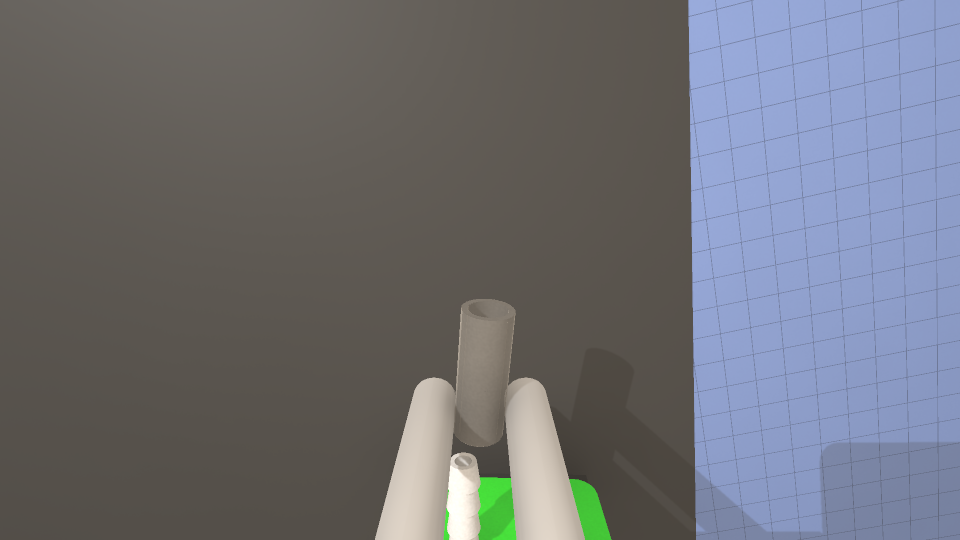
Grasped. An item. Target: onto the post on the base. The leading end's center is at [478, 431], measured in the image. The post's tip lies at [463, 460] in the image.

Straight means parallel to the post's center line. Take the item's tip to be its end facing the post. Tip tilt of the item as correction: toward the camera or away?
As correction, the tip should be tilted 5° toward the camera.

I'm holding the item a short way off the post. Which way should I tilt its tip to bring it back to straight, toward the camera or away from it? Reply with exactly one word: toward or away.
toward

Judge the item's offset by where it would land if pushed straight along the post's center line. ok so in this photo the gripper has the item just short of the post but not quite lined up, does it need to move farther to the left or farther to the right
farther to the left

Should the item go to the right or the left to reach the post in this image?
The left

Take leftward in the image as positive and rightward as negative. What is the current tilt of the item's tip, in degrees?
4°

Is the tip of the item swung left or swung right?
It's swung left.

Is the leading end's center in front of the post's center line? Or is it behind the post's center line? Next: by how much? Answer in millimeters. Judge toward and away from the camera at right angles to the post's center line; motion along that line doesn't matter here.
in front, 2.7 mm

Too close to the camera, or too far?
Too close.
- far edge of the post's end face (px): [463, 452]
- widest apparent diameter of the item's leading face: 50 px
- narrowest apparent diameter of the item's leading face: 32 px
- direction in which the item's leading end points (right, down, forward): [-0.07, 0.94, 0.32]
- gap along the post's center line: 10.9 mm
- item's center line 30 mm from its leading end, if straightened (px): [478, 324]
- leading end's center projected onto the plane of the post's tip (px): [478, 466]
